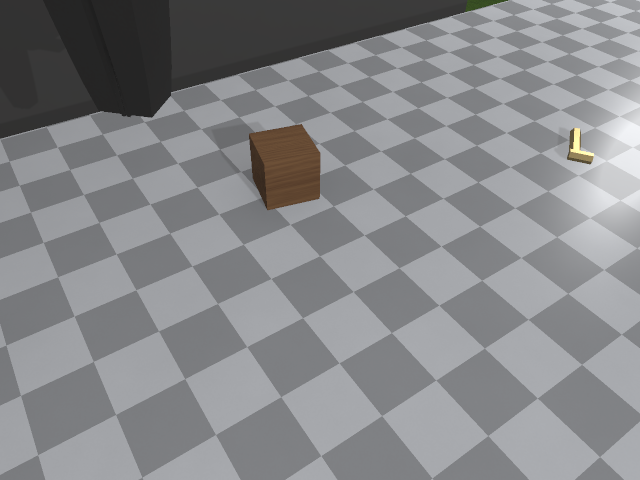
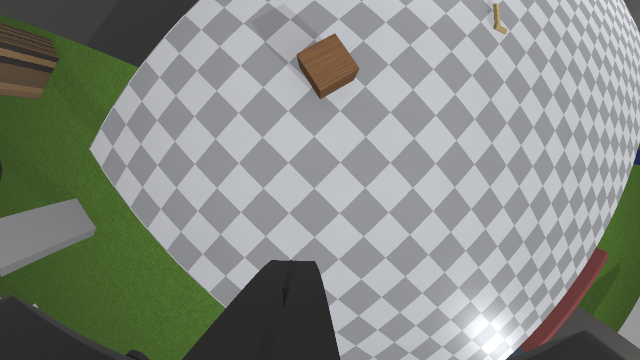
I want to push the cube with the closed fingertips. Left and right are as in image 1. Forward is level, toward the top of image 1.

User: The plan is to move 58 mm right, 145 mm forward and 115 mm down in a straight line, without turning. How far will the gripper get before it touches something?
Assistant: About 140 mm
